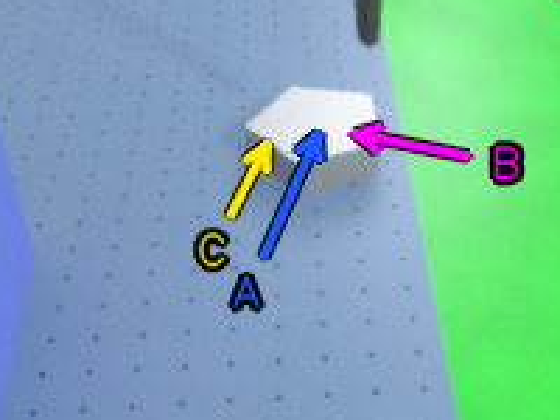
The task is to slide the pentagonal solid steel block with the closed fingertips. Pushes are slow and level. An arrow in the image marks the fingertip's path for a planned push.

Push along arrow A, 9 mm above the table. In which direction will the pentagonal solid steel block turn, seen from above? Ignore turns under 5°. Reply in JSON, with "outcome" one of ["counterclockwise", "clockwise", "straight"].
{"outcome": "straight"}
